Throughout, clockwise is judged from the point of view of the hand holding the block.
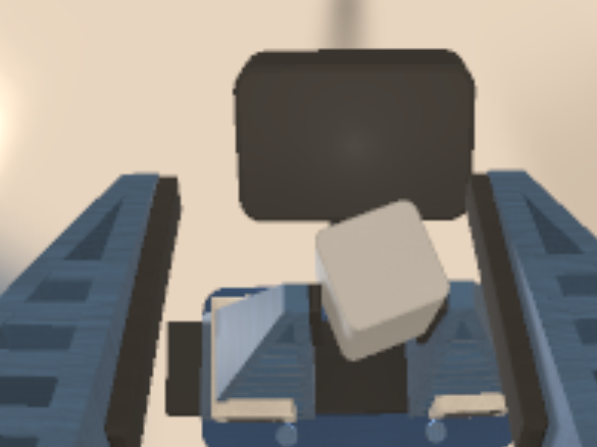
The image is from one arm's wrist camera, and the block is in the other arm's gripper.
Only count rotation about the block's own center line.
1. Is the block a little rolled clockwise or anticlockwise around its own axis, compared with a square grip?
Clockwise
